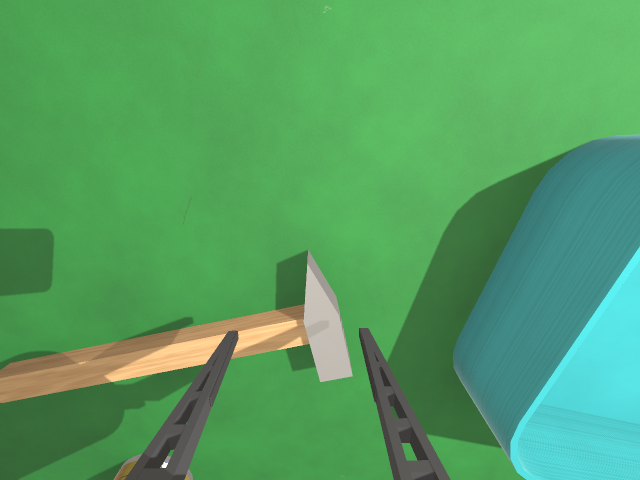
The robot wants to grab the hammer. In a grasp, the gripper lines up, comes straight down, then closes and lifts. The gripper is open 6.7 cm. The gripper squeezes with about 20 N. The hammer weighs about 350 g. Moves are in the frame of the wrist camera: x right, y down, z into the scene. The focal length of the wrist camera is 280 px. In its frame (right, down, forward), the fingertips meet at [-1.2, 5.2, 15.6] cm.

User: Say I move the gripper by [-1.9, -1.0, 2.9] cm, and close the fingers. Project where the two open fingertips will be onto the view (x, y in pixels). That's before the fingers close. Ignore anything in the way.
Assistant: [222, 304] and [323, 302]

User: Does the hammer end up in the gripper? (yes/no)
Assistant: no

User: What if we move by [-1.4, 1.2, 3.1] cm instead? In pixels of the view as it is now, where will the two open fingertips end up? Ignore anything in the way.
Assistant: [231, 335] and [331, 333]

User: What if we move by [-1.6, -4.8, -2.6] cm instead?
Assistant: [186, 250] and [332, 247]
